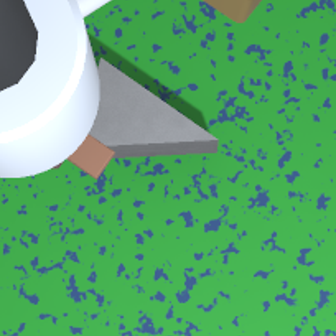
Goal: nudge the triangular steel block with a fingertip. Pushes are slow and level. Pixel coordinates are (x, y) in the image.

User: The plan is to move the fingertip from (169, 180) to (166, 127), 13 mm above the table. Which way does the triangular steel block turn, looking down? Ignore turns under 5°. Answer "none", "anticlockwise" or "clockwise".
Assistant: anticlockwise
